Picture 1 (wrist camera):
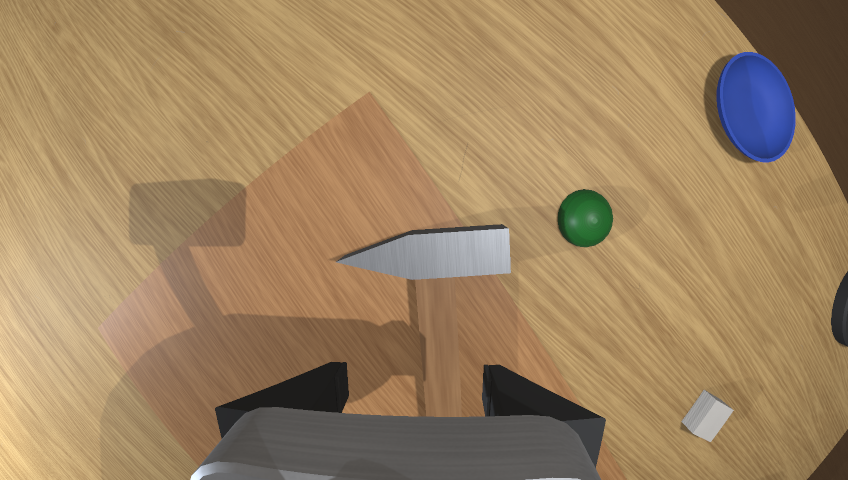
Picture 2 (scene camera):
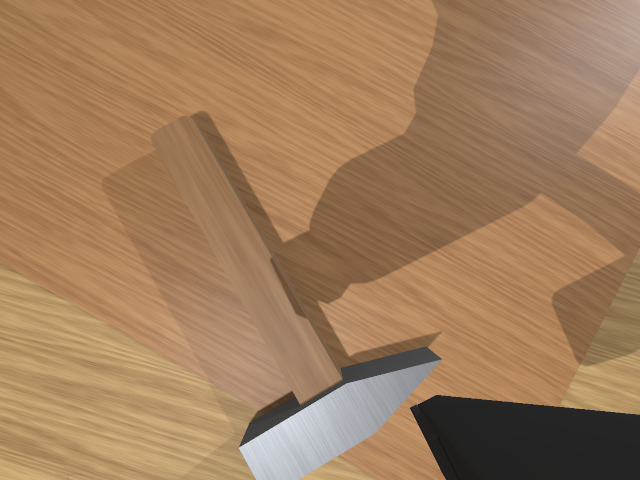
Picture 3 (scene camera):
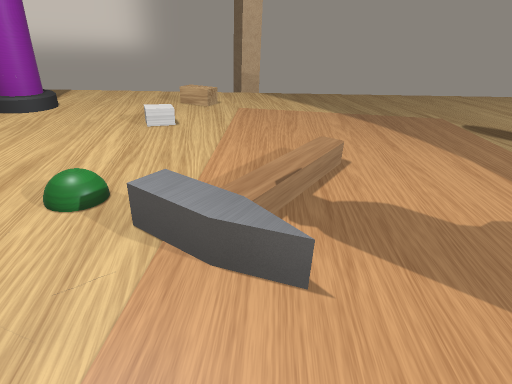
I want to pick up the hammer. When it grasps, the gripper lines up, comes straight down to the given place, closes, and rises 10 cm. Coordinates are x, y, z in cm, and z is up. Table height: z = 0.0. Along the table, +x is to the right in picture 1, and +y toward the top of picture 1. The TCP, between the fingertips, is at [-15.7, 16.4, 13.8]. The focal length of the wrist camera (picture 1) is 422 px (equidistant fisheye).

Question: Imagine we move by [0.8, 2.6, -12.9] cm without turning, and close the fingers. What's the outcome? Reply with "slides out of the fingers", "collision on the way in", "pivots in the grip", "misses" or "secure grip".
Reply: collision on the way in

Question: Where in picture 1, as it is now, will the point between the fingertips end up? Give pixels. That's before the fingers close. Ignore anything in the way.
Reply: [437, 260]
